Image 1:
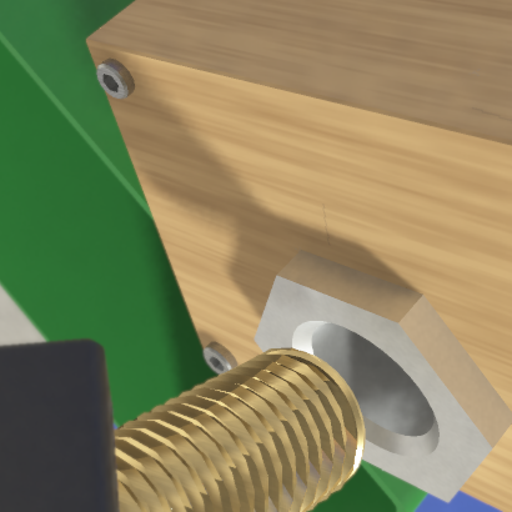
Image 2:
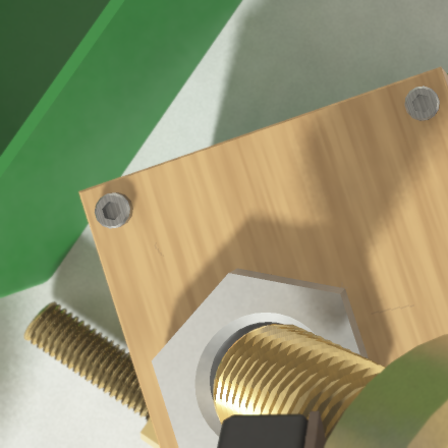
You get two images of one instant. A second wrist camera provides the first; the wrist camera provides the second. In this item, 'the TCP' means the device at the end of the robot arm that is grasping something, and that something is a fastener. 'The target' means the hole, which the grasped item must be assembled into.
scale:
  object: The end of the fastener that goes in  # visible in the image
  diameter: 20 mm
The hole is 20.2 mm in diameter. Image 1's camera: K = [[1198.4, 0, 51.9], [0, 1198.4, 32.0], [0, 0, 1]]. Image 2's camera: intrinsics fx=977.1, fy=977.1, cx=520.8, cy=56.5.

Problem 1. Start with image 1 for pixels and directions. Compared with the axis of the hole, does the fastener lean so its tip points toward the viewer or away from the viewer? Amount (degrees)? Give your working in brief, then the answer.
If it were straight, the fastener would be seen about 65° from end-on
It's seen about 36° from end-on
Its tail end leans 65 - 36 = 29° toward the viewer, so its tip points away from the viewer
So: Away, 29°
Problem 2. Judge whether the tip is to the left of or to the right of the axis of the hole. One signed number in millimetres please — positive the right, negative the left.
-3.5
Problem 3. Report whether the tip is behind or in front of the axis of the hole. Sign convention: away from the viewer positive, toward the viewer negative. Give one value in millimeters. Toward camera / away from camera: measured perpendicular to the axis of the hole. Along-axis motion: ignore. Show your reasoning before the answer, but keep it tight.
Image 1: tip at (302, 417), hole at (362, 389)
Image 2: tip at (270, 382), hole at (264, 382)
Let g be the gap along the axis, d the offset away from image 1's camera, and s the offset to the right in image 1
s ≈ -3.5 mm
In image 1 it looks 8.4 mm out along the axis: 0.88 g + 0.47 d = 8.4
In image 2 it looks 0.9 mm across the axis (right is positive): -0.9 d + 0.43 s = 0.9
Solving: g = 11.0 mm, d = -2.7 mm
So: -2.7
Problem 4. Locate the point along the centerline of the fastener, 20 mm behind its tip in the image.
(220, 467)
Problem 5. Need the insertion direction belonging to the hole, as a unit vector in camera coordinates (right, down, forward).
[0.70, -0.53, 0.48]
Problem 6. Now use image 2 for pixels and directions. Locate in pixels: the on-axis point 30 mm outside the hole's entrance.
(216, 434)
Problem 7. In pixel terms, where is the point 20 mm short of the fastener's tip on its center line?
(313, 410)
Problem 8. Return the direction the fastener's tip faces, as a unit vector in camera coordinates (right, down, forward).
[-0.54, 0.08, 0.84]
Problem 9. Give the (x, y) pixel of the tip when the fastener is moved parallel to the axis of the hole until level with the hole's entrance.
(284, 367)
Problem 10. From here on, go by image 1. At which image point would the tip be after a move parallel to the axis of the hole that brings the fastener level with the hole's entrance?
(348, 365)
